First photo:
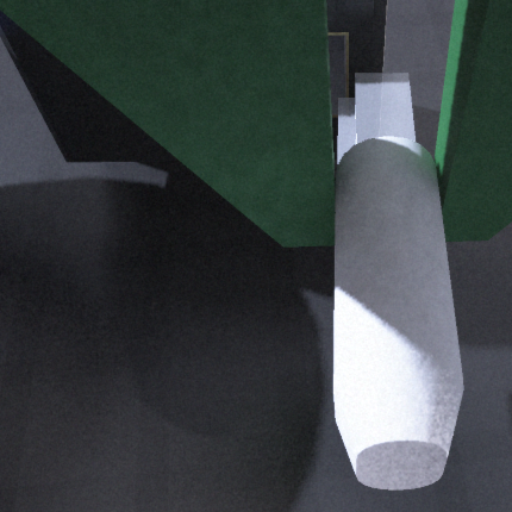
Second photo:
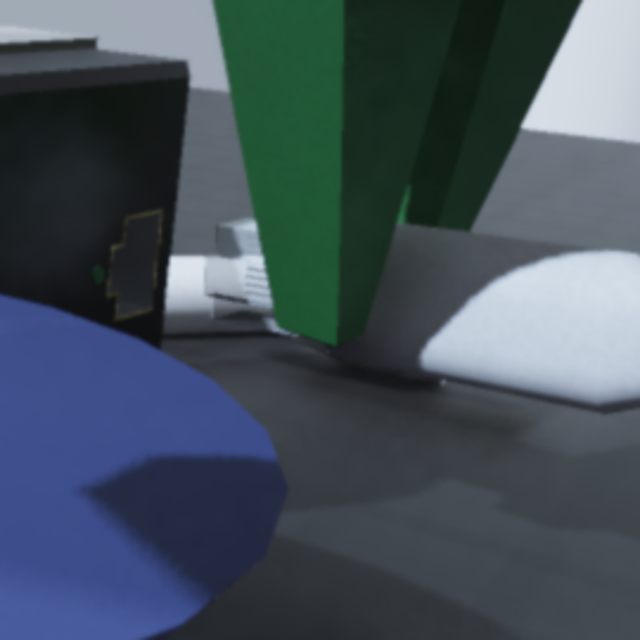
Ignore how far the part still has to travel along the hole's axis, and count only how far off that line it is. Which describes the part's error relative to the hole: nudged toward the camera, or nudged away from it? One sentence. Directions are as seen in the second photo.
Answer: It's nudged away from the camera.

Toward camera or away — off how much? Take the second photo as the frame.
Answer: 8 mm away from the camera.

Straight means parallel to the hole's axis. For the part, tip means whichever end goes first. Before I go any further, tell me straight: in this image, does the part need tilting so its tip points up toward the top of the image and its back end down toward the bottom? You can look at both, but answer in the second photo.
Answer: Yes

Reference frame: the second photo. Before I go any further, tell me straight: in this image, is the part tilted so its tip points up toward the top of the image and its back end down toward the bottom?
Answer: No

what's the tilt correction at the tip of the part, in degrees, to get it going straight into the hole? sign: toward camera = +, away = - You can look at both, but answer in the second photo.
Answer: +2°

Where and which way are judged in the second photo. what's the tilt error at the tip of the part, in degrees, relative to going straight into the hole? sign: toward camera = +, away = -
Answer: -2°

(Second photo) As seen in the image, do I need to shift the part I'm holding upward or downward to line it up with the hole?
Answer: downward

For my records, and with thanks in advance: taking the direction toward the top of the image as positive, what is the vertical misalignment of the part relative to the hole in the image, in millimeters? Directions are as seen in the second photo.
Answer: +2 mm
